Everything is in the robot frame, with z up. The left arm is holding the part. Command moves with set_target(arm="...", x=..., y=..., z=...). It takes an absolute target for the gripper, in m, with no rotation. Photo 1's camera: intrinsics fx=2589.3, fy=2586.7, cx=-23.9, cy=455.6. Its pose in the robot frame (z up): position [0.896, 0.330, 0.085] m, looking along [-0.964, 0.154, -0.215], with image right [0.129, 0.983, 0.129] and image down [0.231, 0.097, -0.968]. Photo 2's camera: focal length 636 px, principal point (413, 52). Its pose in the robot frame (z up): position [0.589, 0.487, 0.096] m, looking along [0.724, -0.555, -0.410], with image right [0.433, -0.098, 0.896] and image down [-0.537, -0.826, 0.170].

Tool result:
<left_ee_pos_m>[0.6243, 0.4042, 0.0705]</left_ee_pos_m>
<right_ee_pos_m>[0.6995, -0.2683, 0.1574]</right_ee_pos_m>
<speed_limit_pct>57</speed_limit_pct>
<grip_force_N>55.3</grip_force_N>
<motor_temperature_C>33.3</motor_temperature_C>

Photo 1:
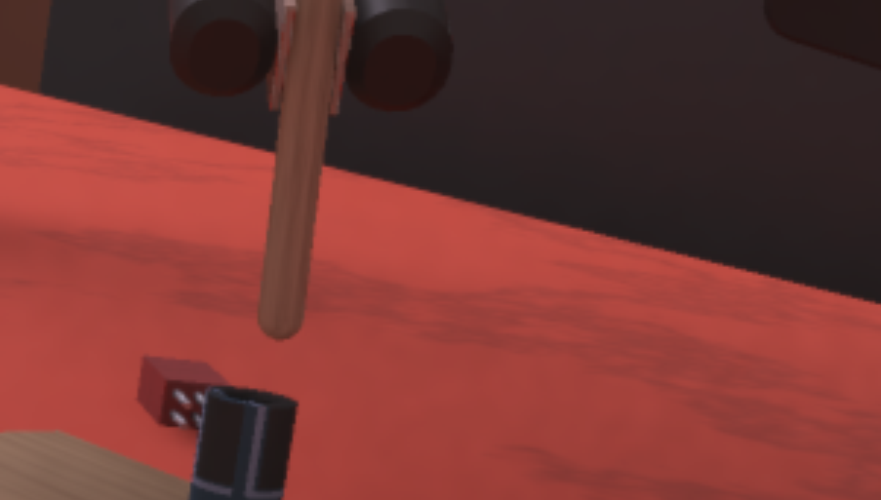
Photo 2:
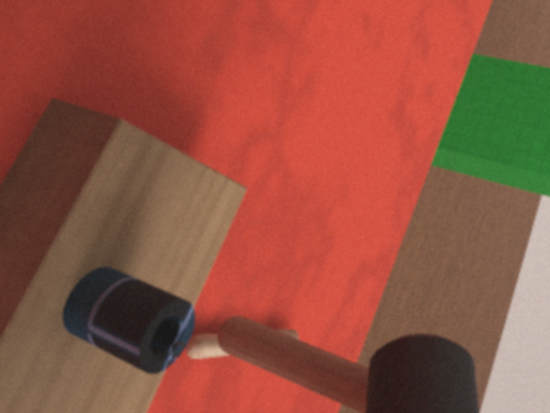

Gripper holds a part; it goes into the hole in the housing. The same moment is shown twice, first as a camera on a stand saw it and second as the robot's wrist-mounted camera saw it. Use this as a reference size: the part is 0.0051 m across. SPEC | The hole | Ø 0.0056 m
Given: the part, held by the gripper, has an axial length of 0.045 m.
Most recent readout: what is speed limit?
57%

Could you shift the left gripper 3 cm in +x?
set_target(arm="left", x=0.6543, y=0.4042, z=0.0705)
